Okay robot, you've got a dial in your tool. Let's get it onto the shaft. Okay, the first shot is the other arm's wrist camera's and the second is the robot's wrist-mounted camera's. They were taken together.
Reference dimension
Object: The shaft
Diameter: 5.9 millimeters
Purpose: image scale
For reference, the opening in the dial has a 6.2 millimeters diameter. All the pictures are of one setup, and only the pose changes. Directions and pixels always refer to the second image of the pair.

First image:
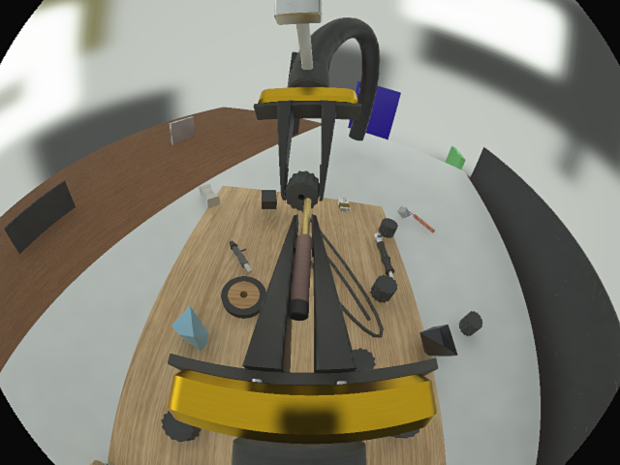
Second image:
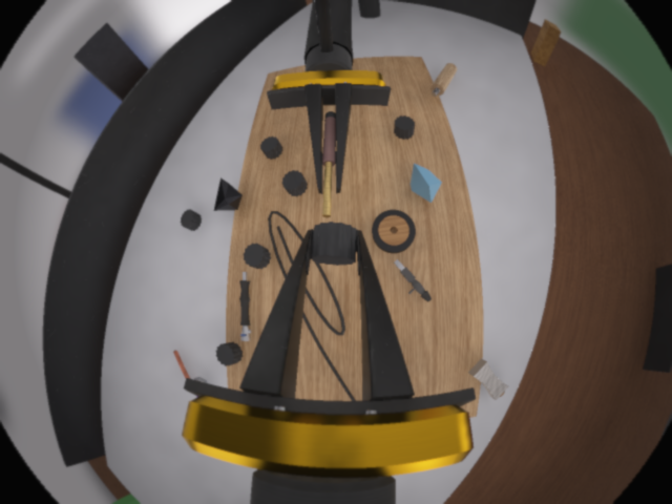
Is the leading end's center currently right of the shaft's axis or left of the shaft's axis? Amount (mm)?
6.5 mm right

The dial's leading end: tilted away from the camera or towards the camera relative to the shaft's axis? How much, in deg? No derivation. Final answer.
0.3° towards

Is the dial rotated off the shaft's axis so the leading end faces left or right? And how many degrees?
3.2° right

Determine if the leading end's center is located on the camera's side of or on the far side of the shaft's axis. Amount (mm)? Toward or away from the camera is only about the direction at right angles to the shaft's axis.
2.3 mm to the far side
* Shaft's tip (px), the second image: [326, 216]
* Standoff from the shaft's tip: 9.4 mm

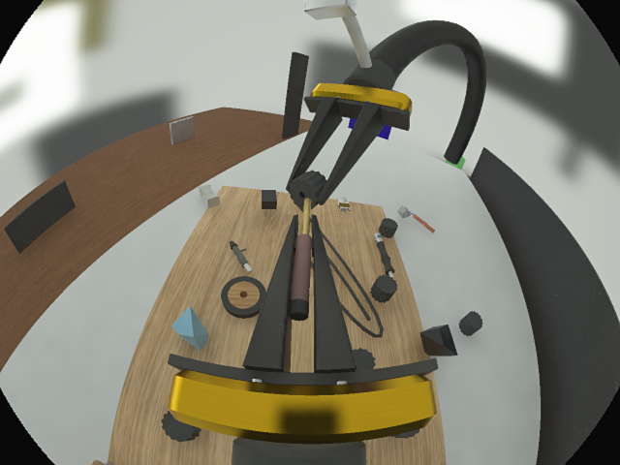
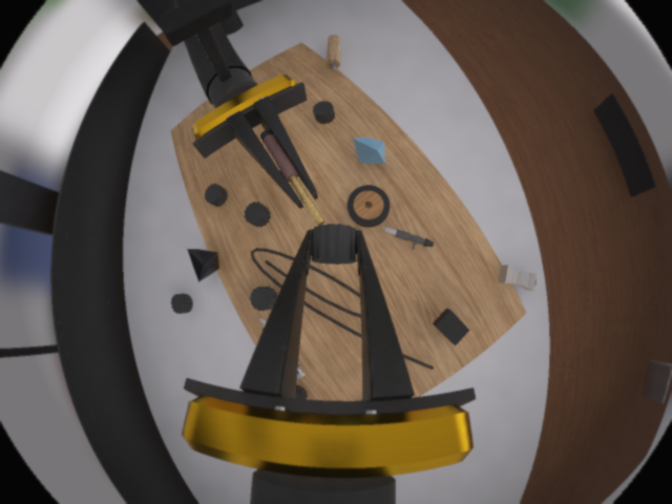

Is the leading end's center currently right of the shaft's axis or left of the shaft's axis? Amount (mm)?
5.7 mm right

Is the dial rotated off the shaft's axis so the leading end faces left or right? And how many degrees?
32.2° right
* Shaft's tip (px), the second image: [321, 223]
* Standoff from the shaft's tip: 9.2 mm

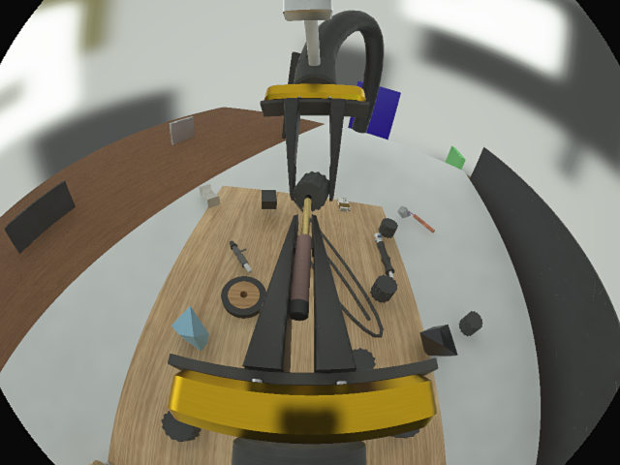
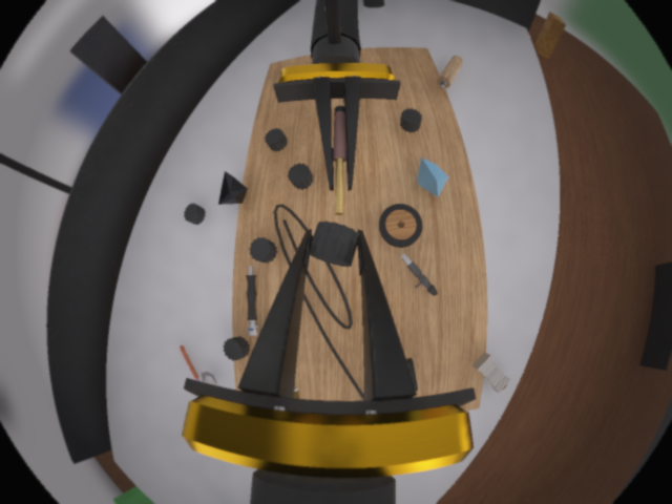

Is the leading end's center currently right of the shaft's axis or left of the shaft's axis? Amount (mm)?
0.0 mm

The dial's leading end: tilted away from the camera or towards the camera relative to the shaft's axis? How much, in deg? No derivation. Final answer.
0.1° towards

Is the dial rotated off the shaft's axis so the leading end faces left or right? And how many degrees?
15.5° right

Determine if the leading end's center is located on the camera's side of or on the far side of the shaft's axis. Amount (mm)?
3.6 mm to the far side
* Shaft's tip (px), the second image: [338, 214]
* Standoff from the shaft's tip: 10.9 mm
